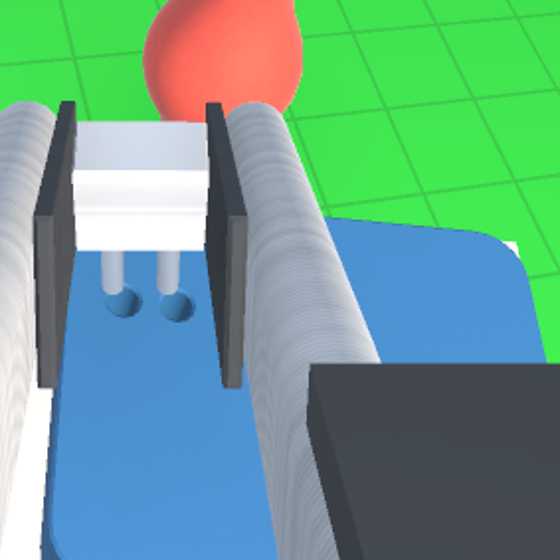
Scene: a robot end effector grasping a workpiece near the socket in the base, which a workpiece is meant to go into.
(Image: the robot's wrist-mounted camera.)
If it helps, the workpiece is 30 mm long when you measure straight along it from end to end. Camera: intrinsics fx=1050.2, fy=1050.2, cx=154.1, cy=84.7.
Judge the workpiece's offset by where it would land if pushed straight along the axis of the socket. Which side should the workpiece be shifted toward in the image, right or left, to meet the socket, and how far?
Right, 2 mm

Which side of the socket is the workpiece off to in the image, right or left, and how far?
Left, 2 mm

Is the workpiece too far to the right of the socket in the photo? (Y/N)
N

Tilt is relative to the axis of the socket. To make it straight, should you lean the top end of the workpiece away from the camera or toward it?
toward

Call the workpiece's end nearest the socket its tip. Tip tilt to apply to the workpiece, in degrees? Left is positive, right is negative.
+10°
